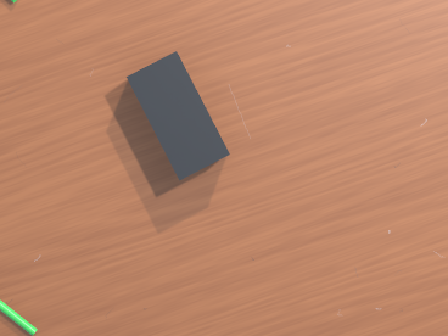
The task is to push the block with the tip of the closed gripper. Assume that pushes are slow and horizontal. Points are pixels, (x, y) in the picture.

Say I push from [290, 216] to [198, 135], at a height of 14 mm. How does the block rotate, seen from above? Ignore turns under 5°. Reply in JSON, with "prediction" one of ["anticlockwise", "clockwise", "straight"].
{"prediction": "straight"}
